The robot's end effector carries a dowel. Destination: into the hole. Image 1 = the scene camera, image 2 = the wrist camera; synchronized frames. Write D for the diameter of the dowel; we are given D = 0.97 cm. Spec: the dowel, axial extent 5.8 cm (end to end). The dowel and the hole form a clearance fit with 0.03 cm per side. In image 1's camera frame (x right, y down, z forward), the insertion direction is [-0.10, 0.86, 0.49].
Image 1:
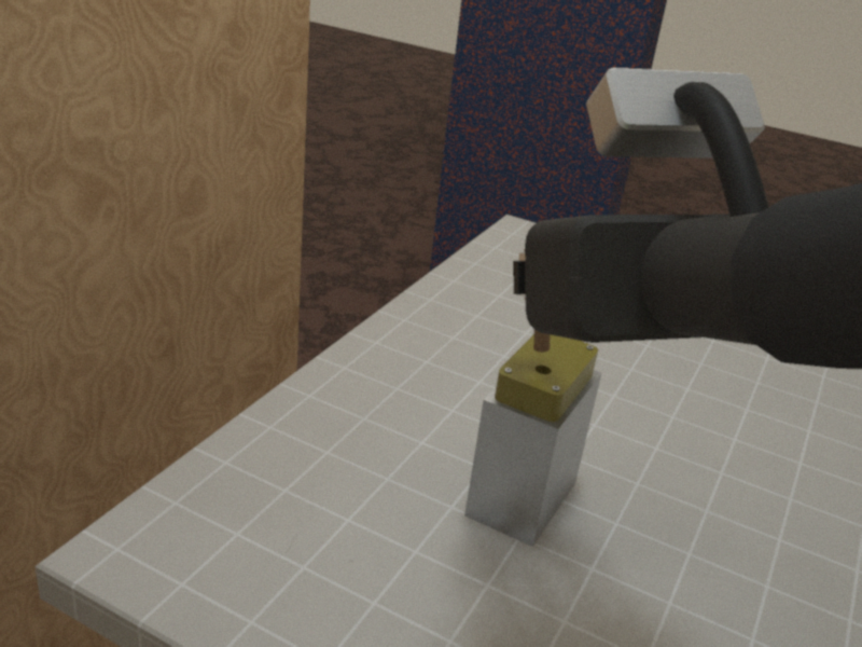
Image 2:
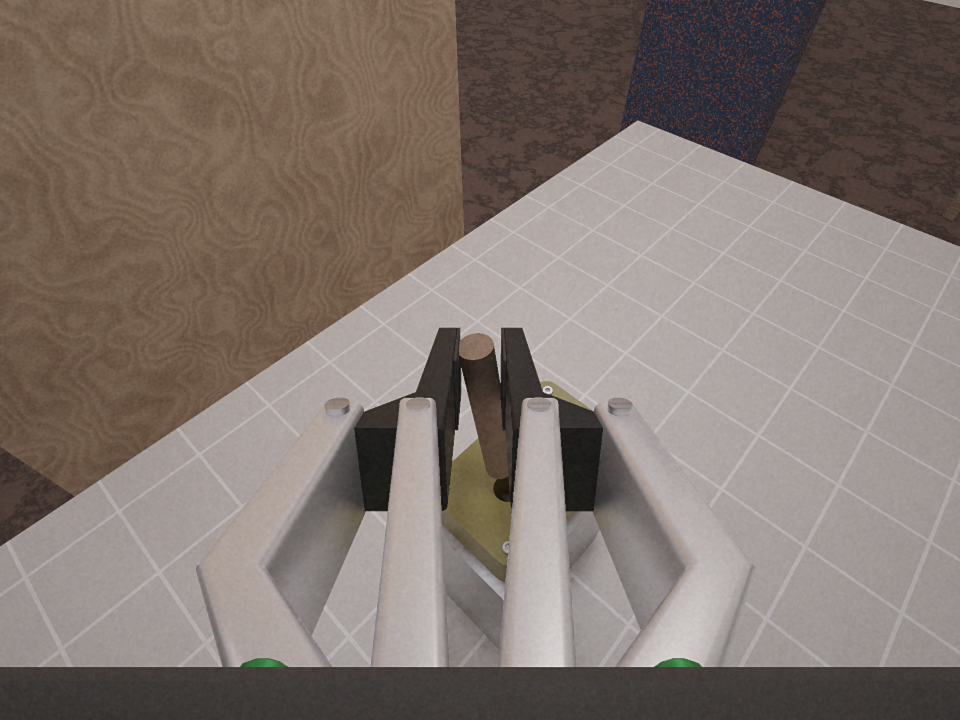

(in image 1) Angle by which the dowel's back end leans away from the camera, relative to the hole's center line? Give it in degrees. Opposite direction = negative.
1
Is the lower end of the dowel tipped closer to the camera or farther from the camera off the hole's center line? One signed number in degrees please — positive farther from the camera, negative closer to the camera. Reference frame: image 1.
-1
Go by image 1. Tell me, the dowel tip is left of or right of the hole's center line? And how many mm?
3.4 mm left
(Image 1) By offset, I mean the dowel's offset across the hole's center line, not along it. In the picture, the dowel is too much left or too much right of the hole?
Too much left
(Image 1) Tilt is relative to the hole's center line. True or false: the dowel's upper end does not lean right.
true
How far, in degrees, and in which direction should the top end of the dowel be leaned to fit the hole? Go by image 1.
9° to the right
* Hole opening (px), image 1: (543, 369)
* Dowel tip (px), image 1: (541, 348)
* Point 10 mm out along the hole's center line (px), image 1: (546, 355)
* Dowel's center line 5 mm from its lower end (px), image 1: (541, 341)
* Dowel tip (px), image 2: (499, 466)
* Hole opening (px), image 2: (507, 488)
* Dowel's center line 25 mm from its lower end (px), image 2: (490, 422)
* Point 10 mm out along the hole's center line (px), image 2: (508, 476)
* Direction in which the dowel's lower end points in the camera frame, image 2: [0.13, 0.68, 0.72]
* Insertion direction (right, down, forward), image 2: [0.00, 0.62, 0.78]
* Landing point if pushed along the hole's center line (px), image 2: (498, 484)
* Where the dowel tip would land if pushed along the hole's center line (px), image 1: (537, 368)
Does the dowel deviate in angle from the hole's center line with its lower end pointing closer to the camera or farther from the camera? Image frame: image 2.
Closer
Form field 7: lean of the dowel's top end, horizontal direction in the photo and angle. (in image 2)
Left, 8°
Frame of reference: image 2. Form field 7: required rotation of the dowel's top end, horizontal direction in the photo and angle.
Right, 8°
